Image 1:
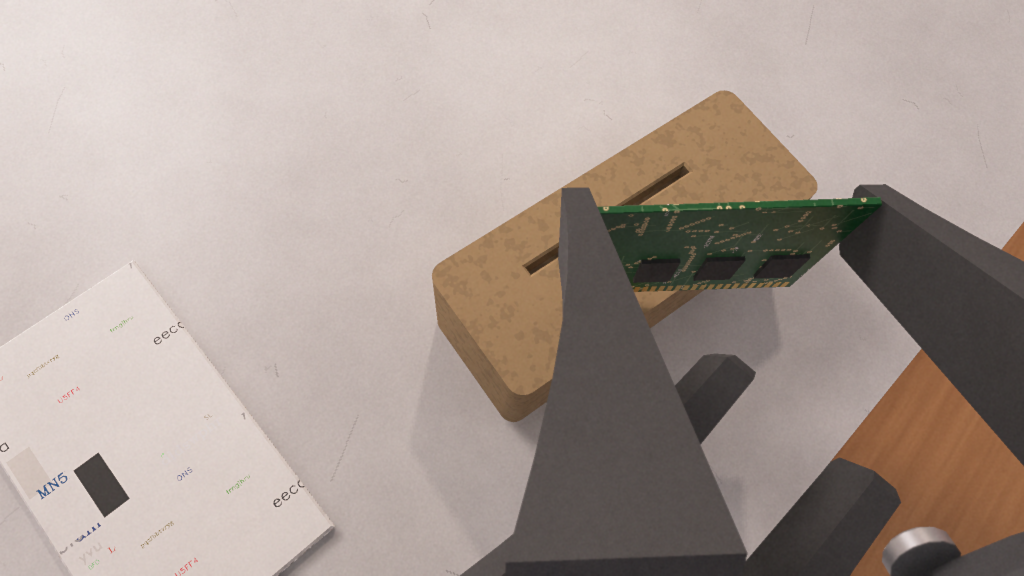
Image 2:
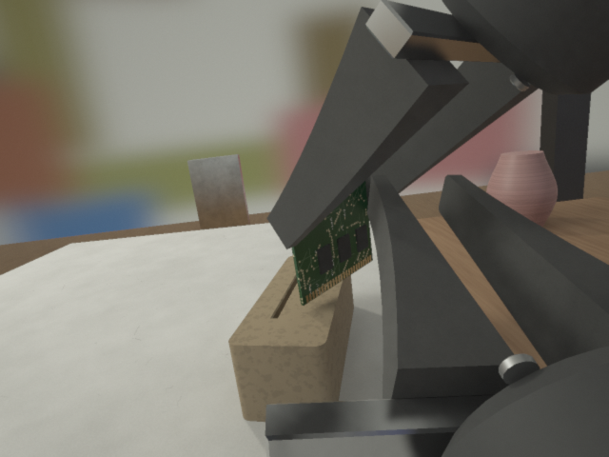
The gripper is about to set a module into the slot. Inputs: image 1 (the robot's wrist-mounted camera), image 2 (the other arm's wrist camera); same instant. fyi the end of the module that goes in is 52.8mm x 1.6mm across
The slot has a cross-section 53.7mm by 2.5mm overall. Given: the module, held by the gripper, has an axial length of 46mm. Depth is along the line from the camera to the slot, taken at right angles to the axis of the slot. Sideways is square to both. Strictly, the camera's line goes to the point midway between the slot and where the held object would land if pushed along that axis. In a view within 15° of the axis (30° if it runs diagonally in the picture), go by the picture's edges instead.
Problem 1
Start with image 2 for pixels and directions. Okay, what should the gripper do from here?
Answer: Swing the module's upper end 4° farther from the camera, pivoting on its lower end. Twist it 34° counterclockwise, as seen from its upper end. Move the module 25.8 mm left and 5.6 mm farther from the camera. Then push it straight in.
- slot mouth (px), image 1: [610, 217]
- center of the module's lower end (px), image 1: [682, 287]
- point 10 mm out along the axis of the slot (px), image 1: [618, 198]
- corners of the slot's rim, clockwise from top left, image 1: [525, 266], [684, 164], [690, 171], [531, 274]
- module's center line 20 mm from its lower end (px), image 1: [702, 257]
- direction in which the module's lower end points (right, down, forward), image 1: [0.01, 0.33, 0.95]
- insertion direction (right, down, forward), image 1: [-0.06, 0.36, 0.93]
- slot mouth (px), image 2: [289, 291]
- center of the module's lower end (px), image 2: [340, 281]
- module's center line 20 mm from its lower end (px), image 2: [335, 243]
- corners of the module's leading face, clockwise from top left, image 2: [302, 304], [369, 260], [372, 261], [304, 305]
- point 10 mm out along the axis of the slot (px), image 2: [287, 272]
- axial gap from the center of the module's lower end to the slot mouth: 4.7 mm
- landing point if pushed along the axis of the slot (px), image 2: [341, 289]
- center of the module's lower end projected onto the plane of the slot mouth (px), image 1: [676, 294]
